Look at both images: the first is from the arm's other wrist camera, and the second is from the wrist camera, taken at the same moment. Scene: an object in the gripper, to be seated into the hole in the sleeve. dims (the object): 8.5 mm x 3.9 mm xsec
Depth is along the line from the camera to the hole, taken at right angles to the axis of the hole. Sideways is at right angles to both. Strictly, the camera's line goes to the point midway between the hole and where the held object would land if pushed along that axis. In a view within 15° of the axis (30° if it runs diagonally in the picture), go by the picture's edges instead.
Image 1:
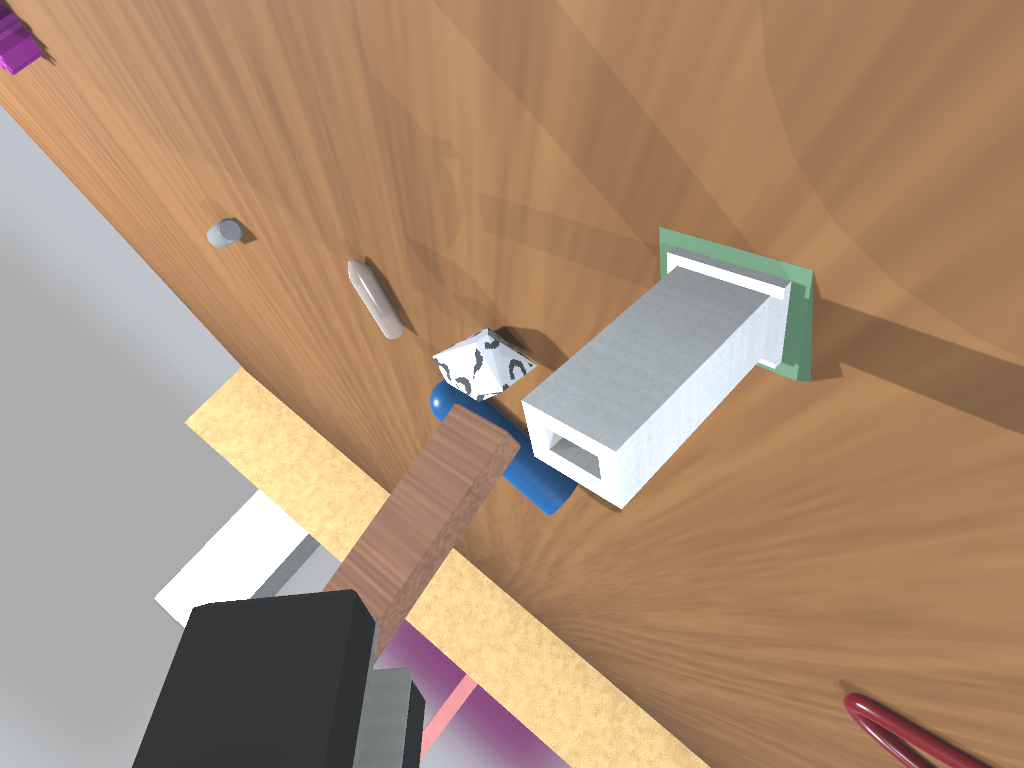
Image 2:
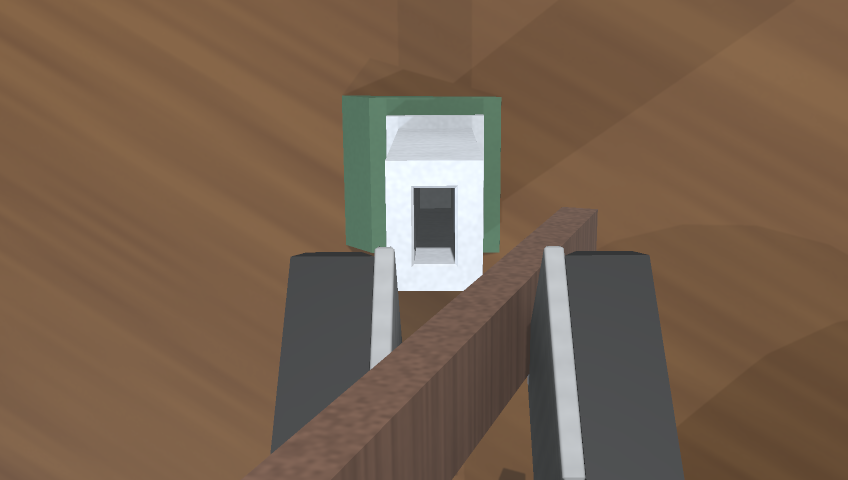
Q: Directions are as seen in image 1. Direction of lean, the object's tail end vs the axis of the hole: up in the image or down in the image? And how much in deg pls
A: 13 deg down
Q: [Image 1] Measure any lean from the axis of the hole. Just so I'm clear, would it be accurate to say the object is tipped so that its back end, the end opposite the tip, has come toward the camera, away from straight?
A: No
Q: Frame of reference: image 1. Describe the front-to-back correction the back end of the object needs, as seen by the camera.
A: Leaning toward the camera
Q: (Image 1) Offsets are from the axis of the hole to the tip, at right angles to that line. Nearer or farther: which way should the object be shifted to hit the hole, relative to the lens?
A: Farther
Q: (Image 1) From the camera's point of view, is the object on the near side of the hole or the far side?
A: The near side.
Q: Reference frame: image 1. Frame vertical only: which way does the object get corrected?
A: Toward the bottom
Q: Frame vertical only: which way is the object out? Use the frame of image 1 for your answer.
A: Toward the top
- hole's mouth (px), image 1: (571, 454)
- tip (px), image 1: (488, 423)
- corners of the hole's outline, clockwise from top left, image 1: (543, 427), (596, 457), (600, 481), (548, 451)
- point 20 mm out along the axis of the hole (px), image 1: (468, 553)
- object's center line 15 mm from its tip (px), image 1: (412, 533)
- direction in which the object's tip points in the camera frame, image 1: [0.56, -0.81, 0.19]
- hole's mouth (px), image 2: (434, 226)
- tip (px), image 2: (579, 244)
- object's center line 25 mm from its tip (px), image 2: (516, 313)
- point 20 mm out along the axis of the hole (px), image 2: (433, 267)
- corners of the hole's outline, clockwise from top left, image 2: (413, 188), (455, 188), (455, 264), (414, 264)
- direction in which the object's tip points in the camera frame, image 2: [0.37, -0.23, 0.90]
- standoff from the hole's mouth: 11.5 mm
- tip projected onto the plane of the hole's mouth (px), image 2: (565, 223)
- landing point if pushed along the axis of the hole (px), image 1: (553, 367)
